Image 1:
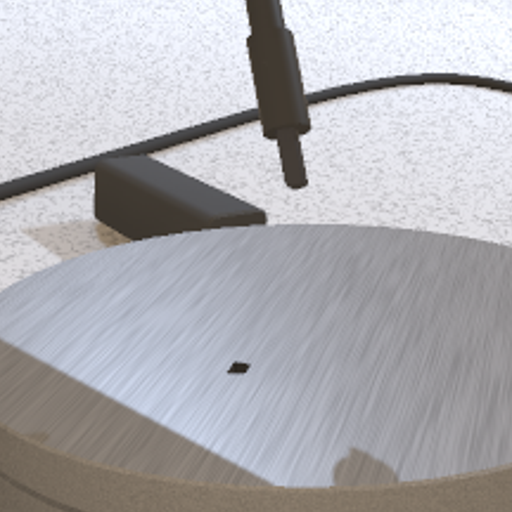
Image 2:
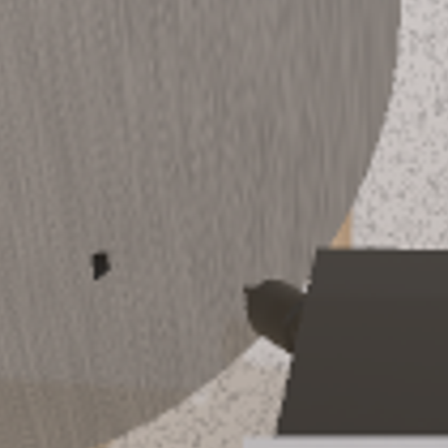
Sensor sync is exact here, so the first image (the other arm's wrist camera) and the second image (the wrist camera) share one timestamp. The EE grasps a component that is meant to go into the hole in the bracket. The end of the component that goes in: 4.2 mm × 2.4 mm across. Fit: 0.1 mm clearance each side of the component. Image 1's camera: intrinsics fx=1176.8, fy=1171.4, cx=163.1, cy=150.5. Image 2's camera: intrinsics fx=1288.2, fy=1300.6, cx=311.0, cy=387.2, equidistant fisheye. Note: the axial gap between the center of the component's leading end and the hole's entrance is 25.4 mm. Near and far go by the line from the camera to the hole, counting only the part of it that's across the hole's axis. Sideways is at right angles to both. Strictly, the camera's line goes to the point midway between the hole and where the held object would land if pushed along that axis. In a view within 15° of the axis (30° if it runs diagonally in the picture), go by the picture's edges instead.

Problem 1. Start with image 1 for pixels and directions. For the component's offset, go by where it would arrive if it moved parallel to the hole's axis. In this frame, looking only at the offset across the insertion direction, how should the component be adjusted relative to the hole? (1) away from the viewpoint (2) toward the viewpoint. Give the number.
2

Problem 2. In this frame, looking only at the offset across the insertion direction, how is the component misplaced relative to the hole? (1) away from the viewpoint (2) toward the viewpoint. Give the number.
1

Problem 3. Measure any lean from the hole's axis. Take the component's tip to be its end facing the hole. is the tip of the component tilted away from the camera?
no

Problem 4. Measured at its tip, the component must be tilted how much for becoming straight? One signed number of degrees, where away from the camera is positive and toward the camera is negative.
+29°

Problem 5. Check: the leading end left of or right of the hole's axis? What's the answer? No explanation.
Right

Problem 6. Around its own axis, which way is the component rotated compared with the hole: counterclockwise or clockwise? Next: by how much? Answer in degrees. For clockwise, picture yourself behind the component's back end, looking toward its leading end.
Hard to tell from this view: probably between 23 degrees clockwise and 13 degrees counterclockwise. A closer look or another angle would help.

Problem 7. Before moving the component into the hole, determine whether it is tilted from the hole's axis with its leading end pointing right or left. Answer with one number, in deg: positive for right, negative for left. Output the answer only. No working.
8

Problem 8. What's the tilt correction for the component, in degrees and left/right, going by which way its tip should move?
8° left

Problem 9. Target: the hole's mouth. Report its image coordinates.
(239, 368)

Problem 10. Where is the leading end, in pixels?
(297, 186)

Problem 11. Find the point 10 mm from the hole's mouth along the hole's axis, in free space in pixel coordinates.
(236, 300)

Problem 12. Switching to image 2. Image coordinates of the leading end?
(254, 298)

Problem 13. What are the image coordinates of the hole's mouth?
(101, 264)

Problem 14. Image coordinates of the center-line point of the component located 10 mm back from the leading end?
(278, 312)

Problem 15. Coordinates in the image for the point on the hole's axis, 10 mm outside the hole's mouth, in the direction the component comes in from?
(139, 297)

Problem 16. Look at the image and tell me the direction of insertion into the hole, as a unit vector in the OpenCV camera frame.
[-0.63, -0.50, 0.60]

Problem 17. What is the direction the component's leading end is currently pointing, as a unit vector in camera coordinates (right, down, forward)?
[-0.33, -0.22, 0.92]

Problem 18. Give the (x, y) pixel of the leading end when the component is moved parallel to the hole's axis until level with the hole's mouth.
(144, 214)

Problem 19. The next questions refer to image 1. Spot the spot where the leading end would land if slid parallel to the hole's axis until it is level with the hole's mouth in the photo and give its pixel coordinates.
(302, 360)

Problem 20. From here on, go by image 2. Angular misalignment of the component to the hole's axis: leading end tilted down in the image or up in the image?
Down

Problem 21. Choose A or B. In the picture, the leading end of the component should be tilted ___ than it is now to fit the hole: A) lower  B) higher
B
